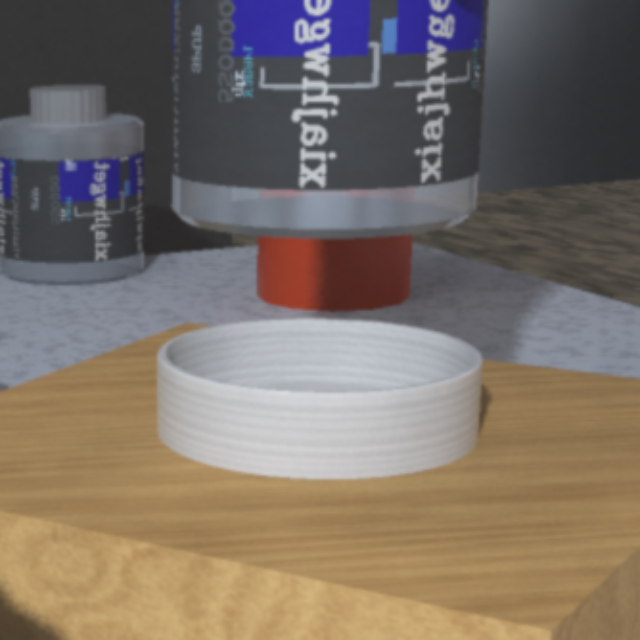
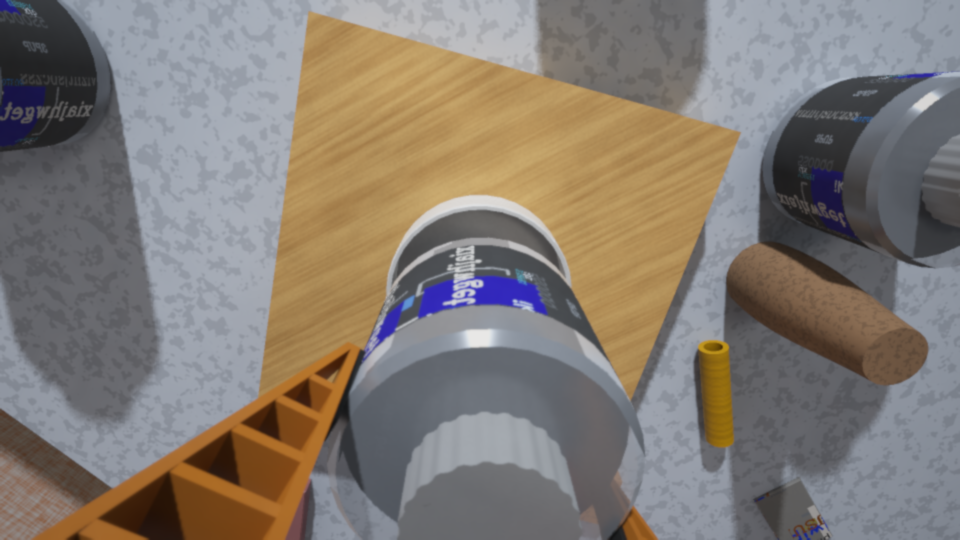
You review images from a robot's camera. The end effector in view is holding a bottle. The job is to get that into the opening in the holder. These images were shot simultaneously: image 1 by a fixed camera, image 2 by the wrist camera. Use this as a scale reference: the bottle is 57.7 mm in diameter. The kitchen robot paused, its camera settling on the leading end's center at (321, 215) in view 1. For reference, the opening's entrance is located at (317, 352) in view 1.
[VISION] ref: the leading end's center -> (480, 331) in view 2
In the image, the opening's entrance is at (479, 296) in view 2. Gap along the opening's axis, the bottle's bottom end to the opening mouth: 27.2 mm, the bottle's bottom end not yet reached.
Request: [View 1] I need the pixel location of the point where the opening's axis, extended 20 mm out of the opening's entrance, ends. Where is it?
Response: (320, 252)
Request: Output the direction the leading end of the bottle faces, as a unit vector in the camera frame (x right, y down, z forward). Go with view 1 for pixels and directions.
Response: [0.03, 0.96, 0.29]
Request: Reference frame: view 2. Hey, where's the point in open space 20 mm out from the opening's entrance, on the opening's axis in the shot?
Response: (480, 321)
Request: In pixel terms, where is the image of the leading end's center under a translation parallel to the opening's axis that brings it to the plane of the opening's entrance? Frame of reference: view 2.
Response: (479, 296)
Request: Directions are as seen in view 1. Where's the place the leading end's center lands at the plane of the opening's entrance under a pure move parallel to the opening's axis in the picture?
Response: (317, 352)
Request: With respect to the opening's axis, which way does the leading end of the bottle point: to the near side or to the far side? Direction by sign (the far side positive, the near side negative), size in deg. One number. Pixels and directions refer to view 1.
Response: 0
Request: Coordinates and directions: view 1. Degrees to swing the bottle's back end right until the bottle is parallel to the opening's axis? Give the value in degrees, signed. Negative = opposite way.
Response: 0
